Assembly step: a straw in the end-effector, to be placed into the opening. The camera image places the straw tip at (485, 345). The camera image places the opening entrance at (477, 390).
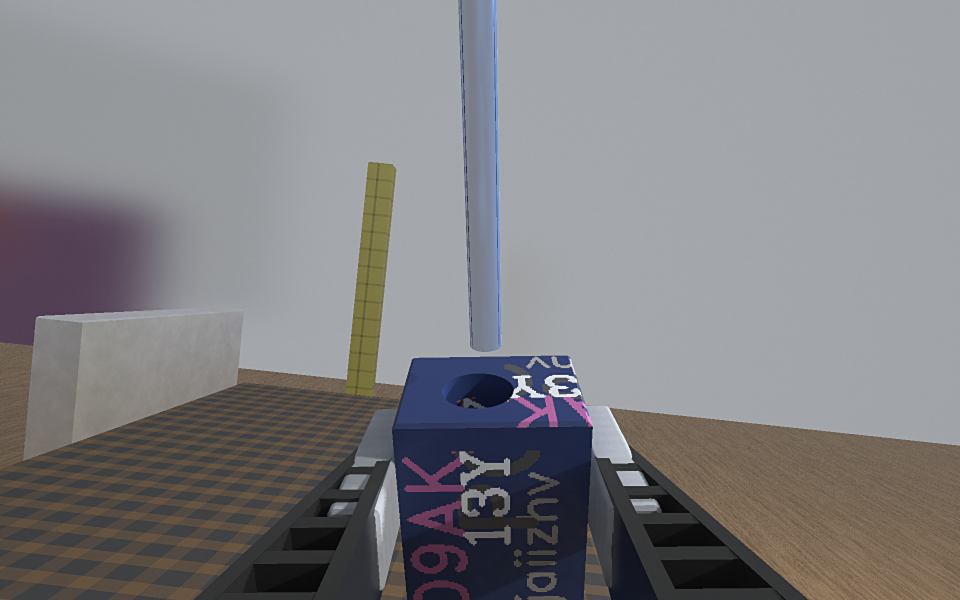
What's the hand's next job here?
It's lined up and straight, so guide it straight in.
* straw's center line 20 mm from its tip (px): (482, 221)
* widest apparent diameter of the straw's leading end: 31 px
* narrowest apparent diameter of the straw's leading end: 13 px
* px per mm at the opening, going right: 6.1
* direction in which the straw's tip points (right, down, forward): [0.03, 0.94, 0.34]
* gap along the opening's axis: 7.8 mm
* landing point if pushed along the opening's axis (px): (486, 388)
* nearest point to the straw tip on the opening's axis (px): (476, 346)
